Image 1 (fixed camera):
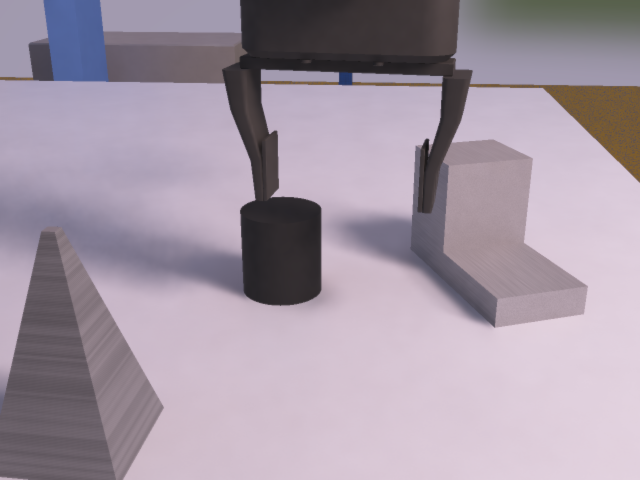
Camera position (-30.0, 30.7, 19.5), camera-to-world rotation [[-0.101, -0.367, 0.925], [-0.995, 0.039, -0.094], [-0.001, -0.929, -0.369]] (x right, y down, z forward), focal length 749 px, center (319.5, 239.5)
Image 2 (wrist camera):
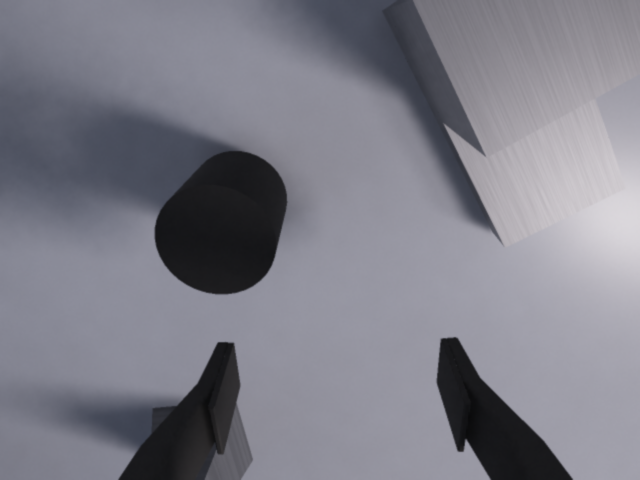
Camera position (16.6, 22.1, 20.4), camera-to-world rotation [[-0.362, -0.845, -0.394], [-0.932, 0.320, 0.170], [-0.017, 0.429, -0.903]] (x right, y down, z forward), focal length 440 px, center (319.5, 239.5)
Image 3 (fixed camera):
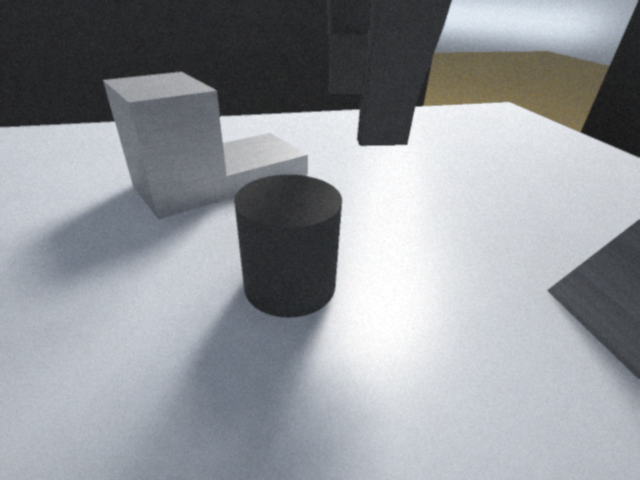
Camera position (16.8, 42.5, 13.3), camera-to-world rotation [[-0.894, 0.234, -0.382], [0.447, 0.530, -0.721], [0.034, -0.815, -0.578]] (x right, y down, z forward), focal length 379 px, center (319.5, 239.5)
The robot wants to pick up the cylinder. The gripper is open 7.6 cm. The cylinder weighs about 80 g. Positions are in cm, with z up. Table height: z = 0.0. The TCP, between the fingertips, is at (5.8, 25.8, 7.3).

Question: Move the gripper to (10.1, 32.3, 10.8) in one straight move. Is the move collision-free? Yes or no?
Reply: Yes
